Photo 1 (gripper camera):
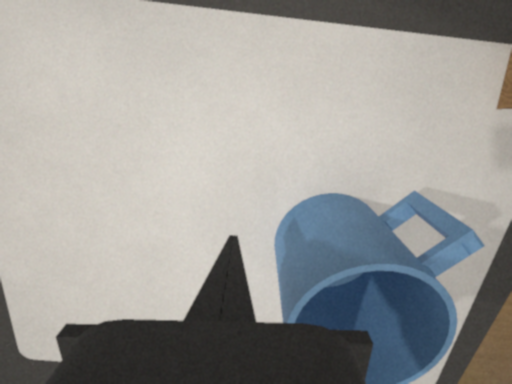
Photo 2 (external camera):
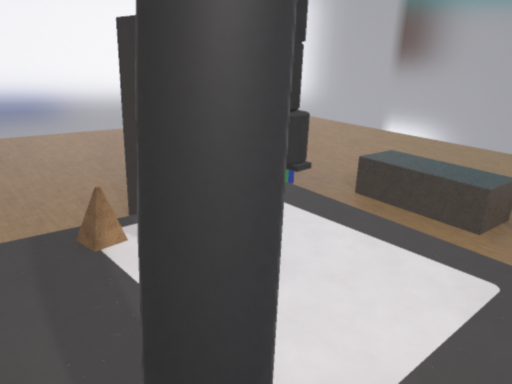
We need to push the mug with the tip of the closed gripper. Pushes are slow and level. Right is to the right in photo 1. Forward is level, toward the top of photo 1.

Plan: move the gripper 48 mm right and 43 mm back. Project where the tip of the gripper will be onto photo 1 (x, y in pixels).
[315, 306]

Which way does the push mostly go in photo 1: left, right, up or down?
right

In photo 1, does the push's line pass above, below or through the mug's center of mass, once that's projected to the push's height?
Below it

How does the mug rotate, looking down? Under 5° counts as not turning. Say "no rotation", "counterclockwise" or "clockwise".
counterclockwise
